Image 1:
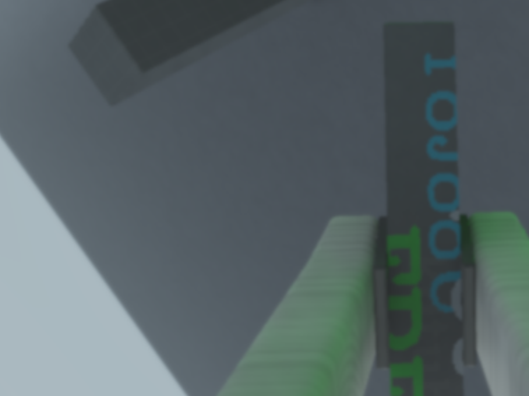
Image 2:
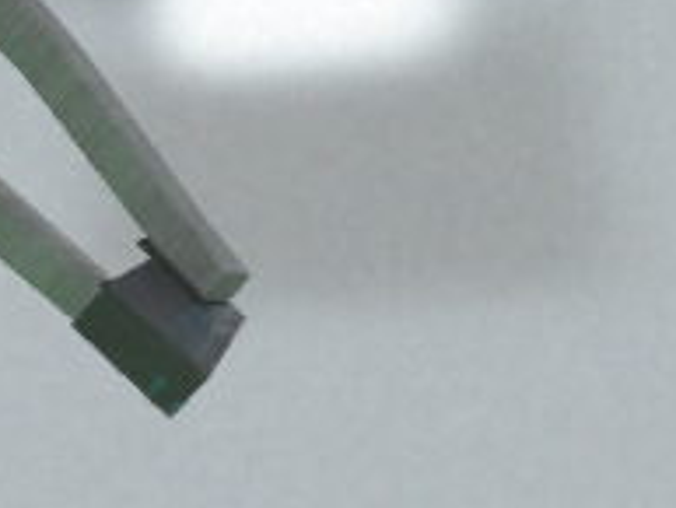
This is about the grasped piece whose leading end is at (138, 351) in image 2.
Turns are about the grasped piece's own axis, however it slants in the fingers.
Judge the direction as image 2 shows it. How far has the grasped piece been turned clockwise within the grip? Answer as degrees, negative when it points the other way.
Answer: 0
